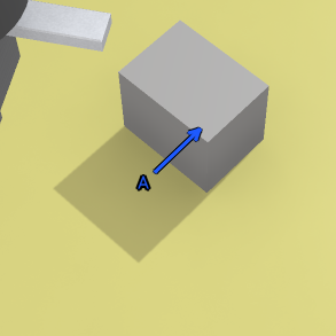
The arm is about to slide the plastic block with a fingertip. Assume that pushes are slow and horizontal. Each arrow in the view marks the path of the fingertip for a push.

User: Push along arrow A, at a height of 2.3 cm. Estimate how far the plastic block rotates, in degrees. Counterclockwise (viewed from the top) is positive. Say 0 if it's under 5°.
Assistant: 23
